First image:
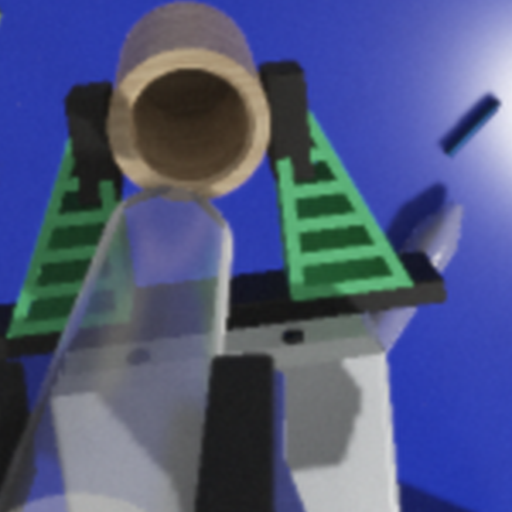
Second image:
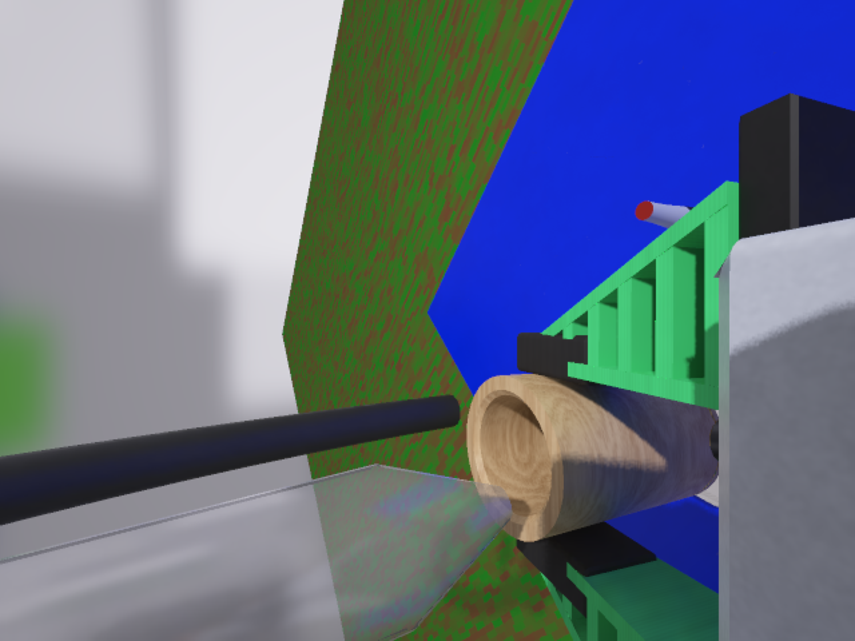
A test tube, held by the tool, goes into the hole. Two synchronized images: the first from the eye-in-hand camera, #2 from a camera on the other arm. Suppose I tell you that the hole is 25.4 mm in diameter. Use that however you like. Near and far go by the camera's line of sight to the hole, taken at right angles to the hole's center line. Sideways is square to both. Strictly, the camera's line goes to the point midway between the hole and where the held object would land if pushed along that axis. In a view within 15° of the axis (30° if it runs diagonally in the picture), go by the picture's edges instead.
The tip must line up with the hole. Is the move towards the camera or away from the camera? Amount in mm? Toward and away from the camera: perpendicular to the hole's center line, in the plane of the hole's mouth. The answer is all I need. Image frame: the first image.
Towards, 12.3 mm
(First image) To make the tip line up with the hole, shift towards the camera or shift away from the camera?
Towards
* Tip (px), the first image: (178, 200)
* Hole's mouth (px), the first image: (189, 127)
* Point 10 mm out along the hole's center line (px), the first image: (190, 143)
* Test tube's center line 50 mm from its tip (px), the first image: (148, 327)
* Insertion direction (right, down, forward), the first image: [-0.08, -0.30, 0.95]
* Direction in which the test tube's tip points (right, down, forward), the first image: [0.02, -0.30, 0.95]
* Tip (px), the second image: (502, 503)
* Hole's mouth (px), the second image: (506, 454)
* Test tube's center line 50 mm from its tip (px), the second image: (179, 613)
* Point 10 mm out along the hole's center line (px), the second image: (467, 460)
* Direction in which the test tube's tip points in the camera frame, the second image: [0.91, -0.09, 0.41]
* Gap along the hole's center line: 9.8 mm
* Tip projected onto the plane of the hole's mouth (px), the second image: (544, 493)
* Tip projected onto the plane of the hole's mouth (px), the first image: (178, 182)
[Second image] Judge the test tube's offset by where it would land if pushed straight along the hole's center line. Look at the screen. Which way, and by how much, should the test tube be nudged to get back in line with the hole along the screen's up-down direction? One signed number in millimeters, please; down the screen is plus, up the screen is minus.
-8.6 mm
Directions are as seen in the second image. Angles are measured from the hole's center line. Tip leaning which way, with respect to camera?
Toward the camera.
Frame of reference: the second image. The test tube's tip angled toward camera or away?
toward
